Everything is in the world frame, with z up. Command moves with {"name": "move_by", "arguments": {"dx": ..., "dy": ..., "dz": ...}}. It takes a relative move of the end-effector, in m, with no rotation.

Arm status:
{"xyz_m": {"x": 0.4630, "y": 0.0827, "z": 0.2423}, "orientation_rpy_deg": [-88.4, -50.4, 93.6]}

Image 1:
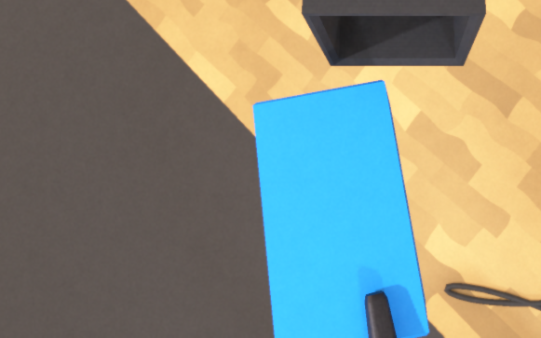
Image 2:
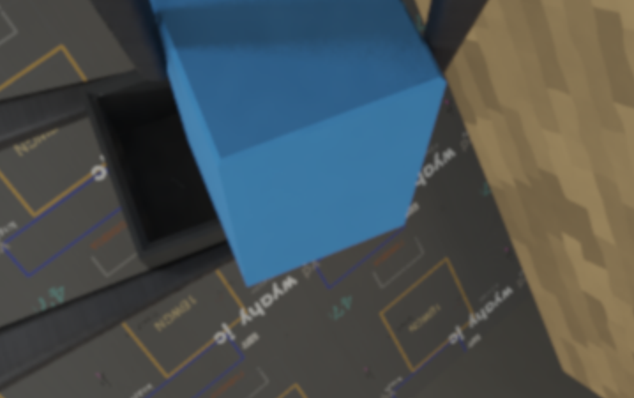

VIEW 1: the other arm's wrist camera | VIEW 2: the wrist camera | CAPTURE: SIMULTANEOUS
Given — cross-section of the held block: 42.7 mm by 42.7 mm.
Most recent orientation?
[-88.4, -50.4, 93.6]
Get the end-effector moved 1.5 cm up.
{"name": "move_by", "arguments": {"dx": 0.0000, "dy": 0.0000, "dz": 0.0150}}
